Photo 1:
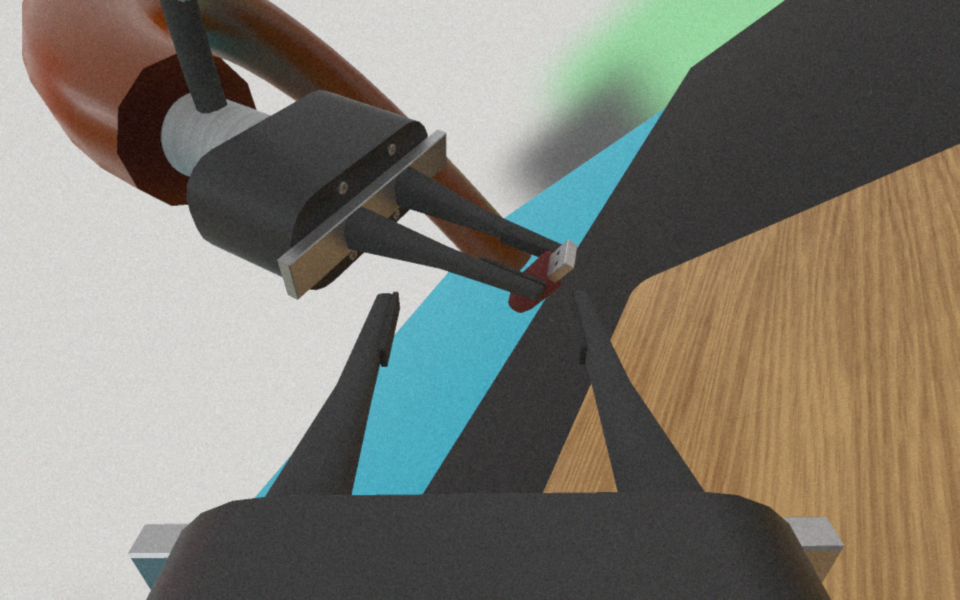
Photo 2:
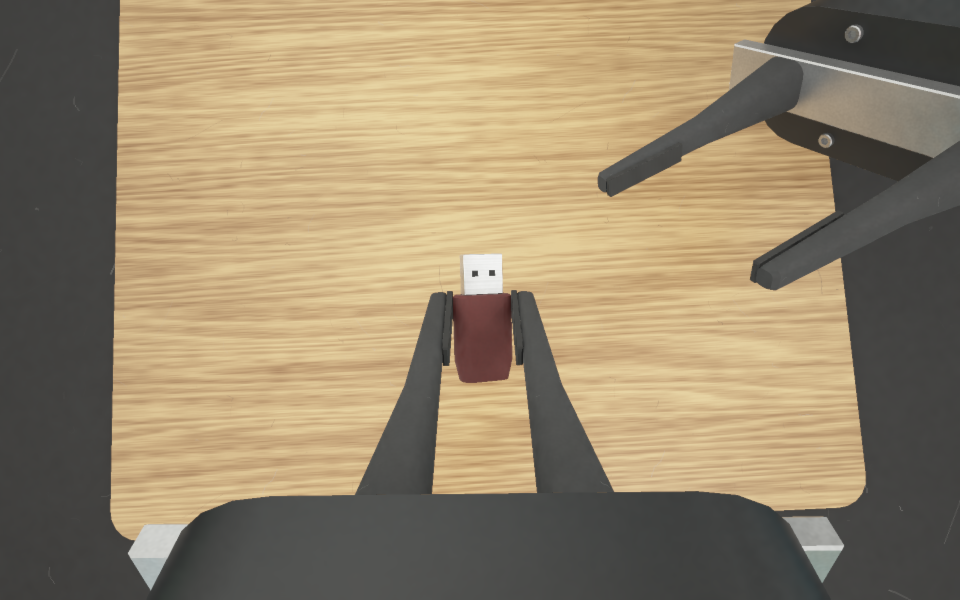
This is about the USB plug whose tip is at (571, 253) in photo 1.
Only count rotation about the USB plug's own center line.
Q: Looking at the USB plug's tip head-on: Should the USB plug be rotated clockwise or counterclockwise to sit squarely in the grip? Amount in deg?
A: clockwise, 17.6°
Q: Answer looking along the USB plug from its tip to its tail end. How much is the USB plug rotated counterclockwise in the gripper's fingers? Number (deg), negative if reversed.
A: 17.6
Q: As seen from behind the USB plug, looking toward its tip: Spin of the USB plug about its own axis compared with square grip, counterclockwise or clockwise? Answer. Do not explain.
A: clockwise
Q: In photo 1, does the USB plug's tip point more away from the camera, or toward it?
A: toward
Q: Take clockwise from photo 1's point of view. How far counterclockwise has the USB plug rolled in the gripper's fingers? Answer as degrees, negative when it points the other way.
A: 17.6
